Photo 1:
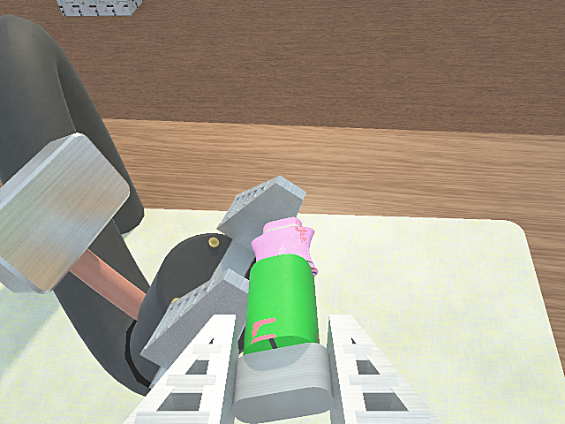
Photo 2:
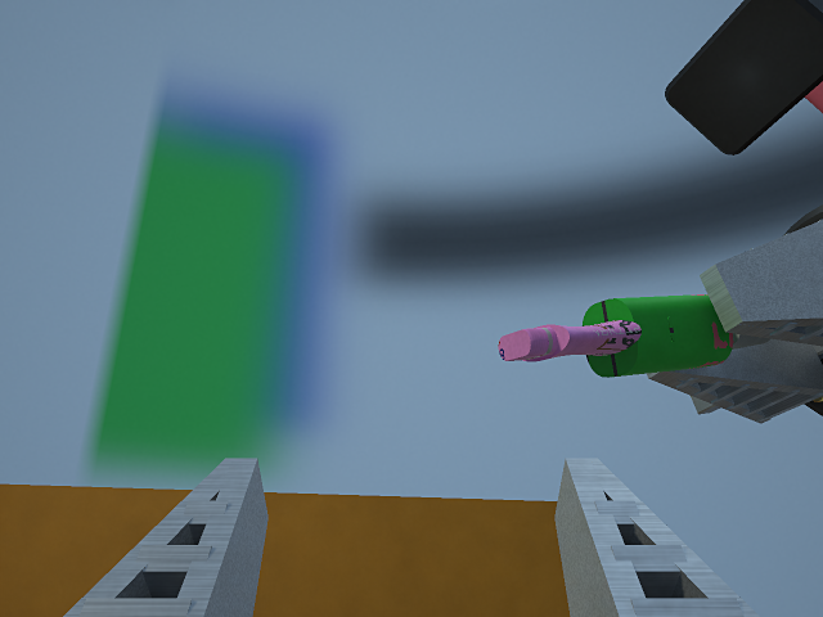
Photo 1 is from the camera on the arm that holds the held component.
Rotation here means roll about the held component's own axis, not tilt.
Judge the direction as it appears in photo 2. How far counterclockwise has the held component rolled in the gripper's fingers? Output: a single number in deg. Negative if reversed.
-15.8

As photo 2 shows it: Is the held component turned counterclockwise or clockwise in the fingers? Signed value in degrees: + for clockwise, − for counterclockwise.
15.8

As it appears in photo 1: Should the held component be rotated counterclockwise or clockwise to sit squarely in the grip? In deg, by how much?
Clockwise, 15.8 degrees

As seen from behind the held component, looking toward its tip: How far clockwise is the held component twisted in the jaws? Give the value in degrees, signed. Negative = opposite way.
-15.8
